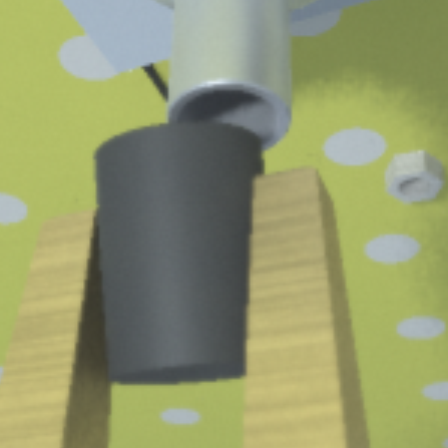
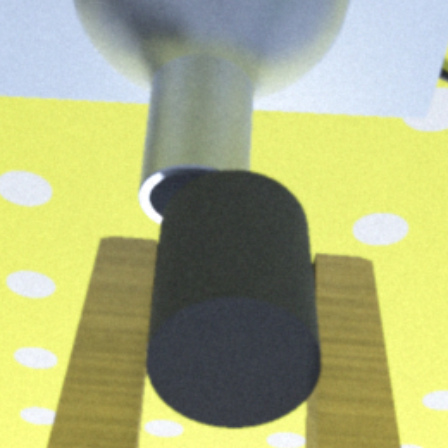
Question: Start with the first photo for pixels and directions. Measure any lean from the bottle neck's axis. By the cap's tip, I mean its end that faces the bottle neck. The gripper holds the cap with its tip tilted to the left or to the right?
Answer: The tip is tilted to the left.
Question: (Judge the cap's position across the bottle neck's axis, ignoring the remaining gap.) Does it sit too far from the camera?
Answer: Yes.
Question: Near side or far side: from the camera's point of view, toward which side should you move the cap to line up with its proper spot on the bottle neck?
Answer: Near side
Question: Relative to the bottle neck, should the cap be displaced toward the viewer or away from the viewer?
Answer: Toward the viewer
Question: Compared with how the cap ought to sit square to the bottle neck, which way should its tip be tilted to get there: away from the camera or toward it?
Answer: Away from the camera
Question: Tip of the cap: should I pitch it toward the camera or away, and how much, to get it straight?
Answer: Away, 19°
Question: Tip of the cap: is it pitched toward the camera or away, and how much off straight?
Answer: Toward, 19°
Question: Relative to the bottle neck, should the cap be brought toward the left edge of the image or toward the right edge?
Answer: It should be brought toward the right edge.
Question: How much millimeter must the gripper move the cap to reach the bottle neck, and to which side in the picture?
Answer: 5.8 mm to the right
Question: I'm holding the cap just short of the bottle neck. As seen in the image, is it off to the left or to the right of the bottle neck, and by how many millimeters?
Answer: To the left, 5.8 mm
